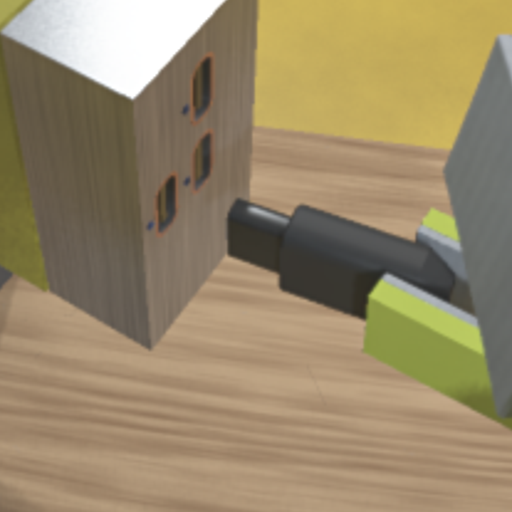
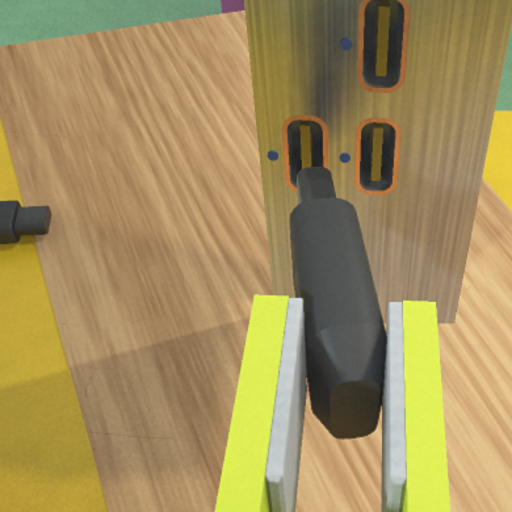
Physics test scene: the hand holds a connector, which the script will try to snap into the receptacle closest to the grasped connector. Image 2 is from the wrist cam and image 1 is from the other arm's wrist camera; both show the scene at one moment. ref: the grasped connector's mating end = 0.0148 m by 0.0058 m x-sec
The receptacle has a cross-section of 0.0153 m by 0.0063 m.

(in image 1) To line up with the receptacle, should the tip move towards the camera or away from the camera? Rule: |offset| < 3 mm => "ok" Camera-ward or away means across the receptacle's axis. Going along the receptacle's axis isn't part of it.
ok

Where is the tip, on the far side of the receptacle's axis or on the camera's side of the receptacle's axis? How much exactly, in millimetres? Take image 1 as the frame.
far side, 0.2 mm

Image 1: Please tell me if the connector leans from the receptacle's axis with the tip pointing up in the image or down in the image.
down

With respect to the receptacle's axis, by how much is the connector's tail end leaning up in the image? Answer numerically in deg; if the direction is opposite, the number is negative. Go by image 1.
8

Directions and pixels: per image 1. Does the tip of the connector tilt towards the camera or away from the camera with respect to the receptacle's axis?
towards
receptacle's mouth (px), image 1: (166, 205)
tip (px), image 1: (232, 227)
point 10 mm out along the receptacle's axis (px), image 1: (208, 227)
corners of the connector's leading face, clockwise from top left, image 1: (238, 193), (238, 238), (226, 259), (225, 215)
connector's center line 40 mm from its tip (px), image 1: (426, 294)
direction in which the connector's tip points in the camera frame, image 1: [-0.89, -0.29, 0.34]
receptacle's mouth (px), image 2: (305, 155)
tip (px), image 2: (315, 202)
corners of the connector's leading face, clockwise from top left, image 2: (295, 166), (331, 164), (332, 234), (299, 236)
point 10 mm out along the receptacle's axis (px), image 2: (304, 190)
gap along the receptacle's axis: 14.2 mm
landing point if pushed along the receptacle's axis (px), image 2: (316, 152)
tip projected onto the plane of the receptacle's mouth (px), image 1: (172, 195)
